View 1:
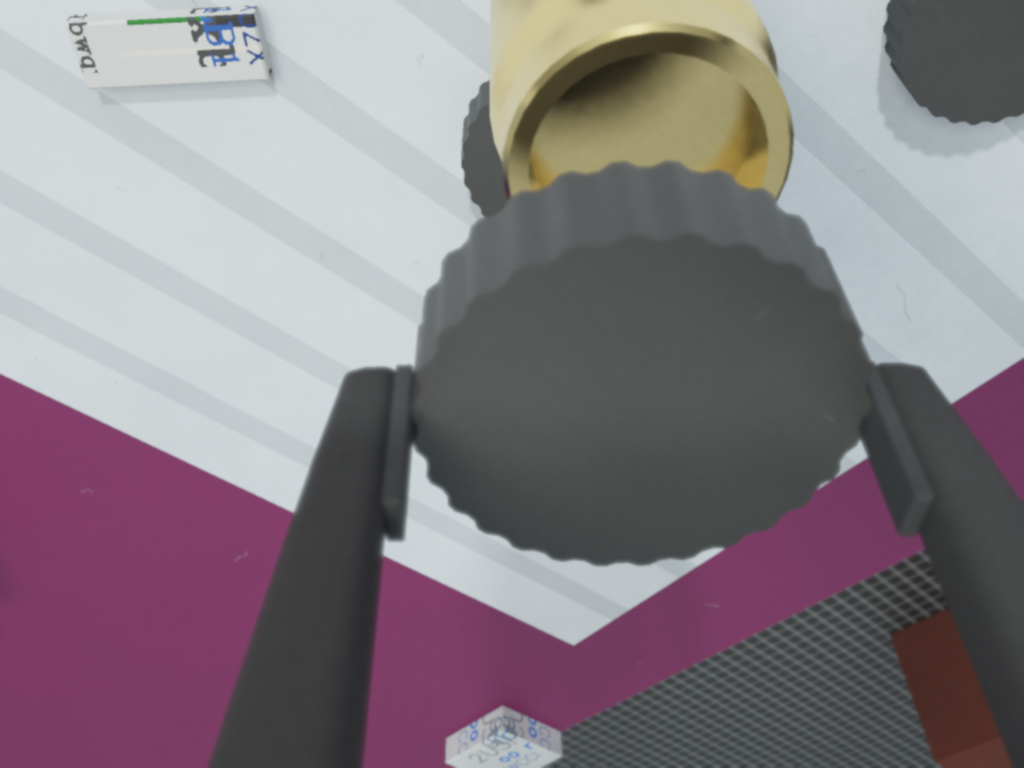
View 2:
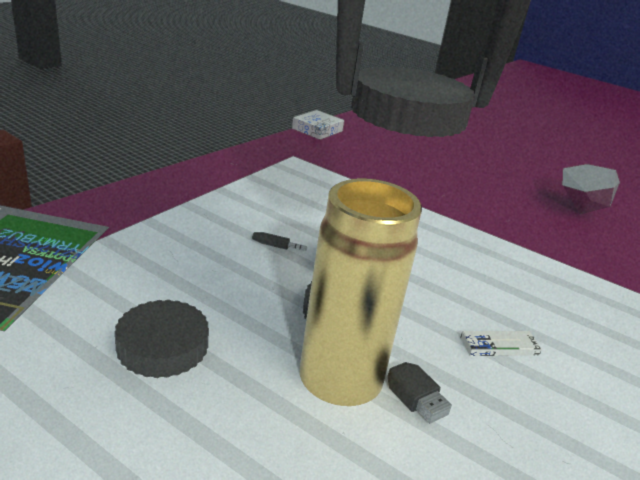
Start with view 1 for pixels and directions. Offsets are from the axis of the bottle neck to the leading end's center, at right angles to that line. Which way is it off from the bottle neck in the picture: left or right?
Left

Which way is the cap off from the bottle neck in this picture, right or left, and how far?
Left, 7.1 mm

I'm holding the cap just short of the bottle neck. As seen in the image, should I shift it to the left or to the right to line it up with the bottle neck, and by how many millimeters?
To the right, 7.1 mm
